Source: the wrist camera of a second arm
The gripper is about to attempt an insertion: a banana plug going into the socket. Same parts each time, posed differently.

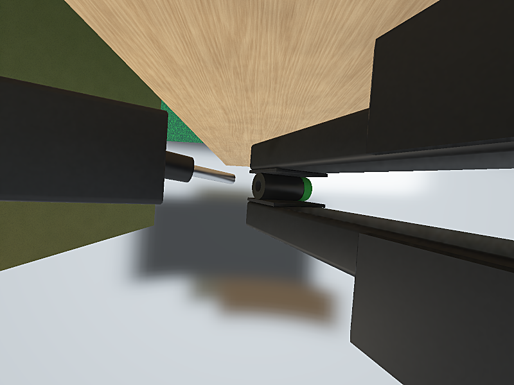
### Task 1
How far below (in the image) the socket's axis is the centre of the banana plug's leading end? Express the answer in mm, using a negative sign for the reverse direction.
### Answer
-1.8

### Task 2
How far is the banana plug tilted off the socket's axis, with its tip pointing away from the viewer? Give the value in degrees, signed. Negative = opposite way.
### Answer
8.1

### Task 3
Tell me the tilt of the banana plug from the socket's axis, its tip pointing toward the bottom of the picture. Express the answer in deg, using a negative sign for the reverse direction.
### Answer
6.3
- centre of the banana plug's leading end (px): (233, 179)
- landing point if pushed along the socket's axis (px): (255, 181)

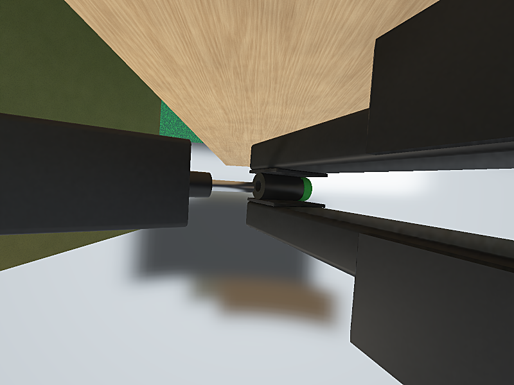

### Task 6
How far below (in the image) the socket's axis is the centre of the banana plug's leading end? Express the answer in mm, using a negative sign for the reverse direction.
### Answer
0.7

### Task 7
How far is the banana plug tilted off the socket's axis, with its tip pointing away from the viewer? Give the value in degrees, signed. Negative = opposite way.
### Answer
1.9

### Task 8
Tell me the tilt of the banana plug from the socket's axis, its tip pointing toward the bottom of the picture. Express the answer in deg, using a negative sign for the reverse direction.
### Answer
-0.7
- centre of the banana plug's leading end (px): (252, 187)
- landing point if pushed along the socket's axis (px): (259, 187)

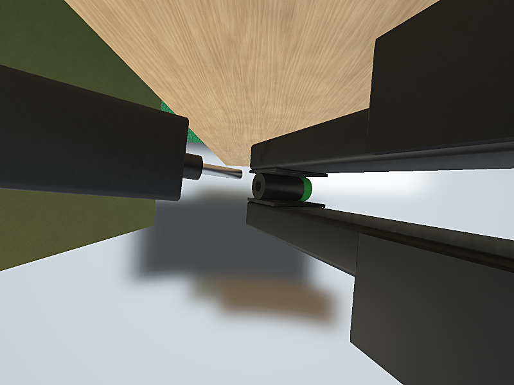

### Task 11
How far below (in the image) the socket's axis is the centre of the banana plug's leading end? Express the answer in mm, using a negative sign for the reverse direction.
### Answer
-3.9

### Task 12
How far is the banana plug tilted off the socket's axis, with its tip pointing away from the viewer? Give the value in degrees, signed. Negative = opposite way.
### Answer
5.8

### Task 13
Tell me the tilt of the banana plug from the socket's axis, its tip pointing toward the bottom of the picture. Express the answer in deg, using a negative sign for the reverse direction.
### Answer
3.1
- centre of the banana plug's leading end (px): (241, 174)
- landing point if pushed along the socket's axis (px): (253, 175)

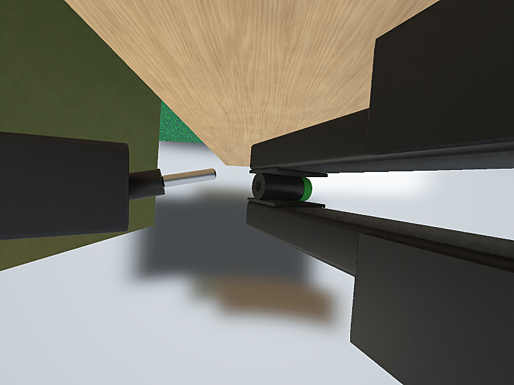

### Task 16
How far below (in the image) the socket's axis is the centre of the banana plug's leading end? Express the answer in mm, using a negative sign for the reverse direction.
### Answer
-3.4

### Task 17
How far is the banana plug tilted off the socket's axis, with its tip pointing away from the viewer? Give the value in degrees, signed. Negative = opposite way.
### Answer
-9.4

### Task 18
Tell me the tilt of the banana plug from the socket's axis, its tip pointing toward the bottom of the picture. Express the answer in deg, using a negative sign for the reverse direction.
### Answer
-13.9
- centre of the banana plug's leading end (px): (215, 173)
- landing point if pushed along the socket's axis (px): (258, 177)
